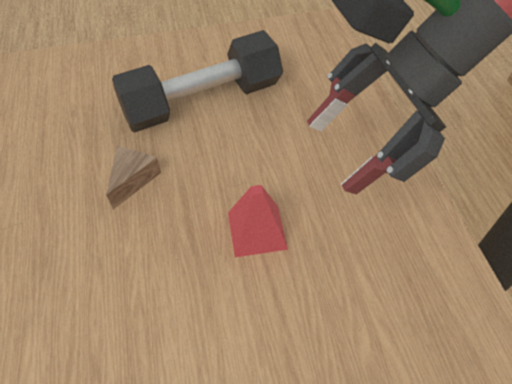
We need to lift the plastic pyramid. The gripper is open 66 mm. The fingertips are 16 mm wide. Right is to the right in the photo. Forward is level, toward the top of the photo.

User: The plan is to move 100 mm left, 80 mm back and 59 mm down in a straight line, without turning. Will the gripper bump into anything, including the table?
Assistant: Yes.
